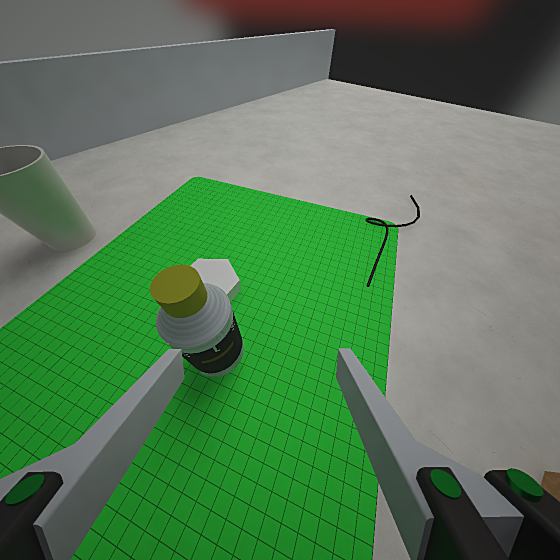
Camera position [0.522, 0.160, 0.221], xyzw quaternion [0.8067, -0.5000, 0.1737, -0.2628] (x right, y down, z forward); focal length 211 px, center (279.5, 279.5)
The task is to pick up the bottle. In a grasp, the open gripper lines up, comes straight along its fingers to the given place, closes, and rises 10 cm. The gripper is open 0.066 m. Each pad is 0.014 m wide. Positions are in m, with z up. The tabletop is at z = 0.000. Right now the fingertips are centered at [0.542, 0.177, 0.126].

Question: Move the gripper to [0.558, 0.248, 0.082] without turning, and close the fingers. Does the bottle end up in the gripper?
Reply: Yes
